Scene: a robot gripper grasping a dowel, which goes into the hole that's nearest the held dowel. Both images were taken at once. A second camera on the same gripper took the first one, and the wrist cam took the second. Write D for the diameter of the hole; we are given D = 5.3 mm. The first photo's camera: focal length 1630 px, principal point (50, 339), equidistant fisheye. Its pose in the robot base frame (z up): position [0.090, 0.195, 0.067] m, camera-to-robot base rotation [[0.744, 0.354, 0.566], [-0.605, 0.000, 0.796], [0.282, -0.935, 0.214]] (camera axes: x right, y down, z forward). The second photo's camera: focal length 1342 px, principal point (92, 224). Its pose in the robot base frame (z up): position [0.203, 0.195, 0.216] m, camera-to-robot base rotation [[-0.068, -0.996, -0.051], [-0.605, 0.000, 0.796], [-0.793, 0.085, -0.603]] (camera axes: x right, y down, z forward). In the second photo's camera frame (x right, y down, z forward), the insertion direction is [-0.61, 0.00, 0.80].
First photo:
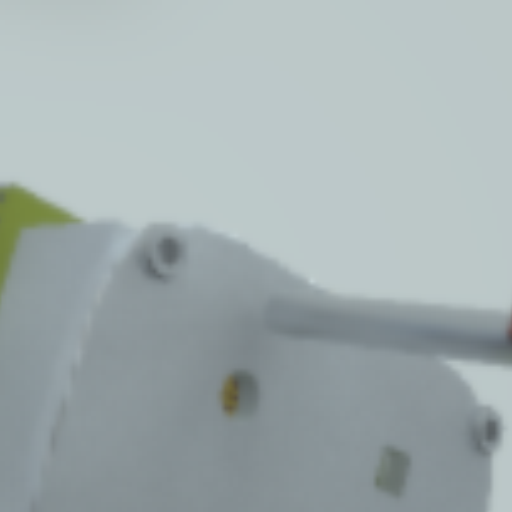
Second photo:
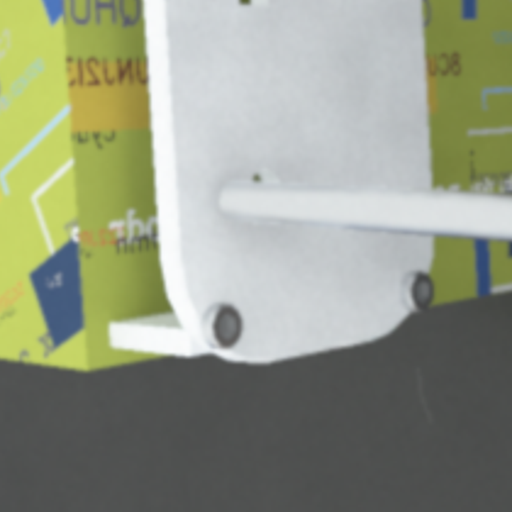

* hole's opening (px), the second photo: (265, 191)
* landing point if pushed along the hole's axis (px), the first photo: (259, 314)
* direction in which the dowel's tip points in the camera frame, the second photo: [-0.70, -0.06, 0.72]

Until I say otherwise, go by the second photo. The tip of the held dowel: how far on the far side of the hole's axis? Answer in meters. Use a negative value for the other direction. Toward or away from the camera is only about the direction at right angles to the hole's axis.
-0.008

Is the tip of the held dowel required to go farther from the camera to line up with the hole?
yes
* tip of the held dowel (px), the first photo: (282, 313)
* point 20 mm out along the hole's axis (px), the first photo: (393, 401)
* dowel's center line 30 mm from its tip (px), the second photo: (466, 214)
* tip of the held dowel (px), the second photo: (233, 200)
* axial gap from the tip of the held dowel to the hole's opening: 0.003 m
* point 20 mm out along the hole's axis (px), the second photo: (395, 187)

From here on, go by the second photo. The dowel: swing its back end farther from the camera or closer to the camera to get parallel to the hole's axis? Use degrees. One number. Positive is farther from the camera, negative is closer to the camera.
-7
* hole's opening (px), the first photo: (240, 396)
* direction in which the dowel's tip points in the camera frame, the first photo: [-0.52, -0.08, 0.85]

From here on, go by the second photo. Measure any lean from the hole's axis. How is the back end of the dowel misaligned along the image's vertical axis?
Tilted down

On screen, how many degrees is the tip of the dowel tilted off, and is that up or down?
4°, up
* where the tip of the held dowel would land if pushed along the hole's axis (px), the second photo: (213, 200)
